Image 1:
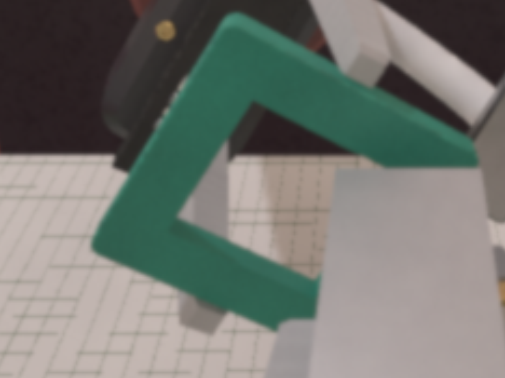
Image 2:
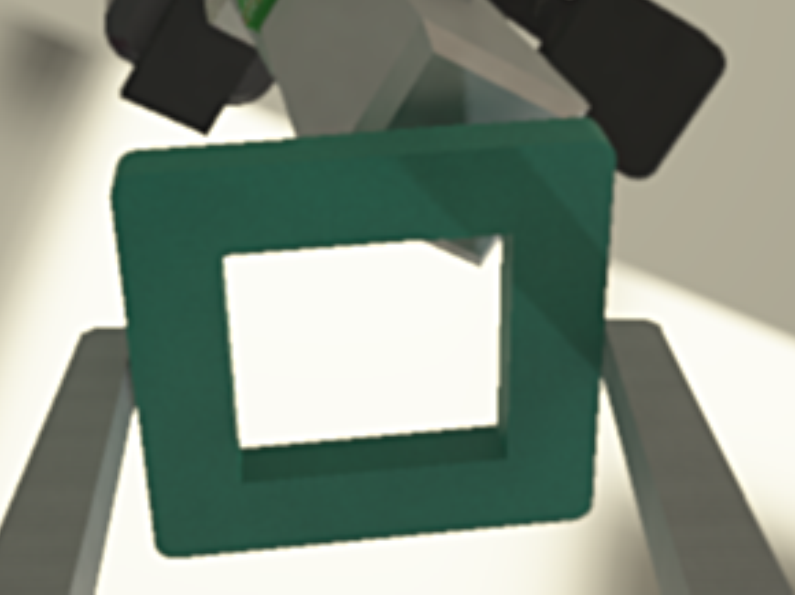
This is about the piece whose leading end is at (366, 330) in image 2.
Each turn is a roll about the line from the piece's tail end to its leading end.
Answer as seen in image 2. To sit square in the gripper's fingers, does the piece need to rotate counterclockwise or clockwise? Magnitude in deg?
0.4 degrees clockwise
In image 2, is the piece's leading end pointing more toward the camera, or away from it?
Away
